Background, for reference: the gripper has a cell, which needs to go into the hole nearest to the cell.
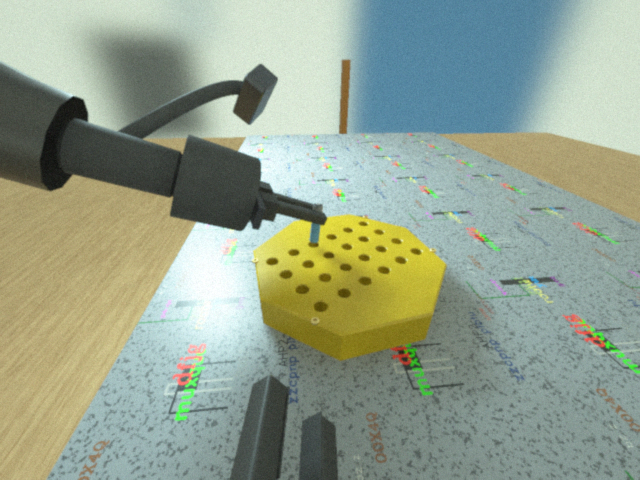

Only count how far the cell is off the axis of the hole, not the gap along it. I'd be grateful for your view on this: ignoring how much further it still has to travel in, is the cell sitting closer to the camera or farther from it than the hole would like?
closer

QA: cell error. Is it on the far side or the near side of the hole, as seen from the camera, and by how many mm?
Near side, 6 mm

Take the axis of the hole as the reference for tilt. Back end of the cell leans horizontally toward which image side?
Right
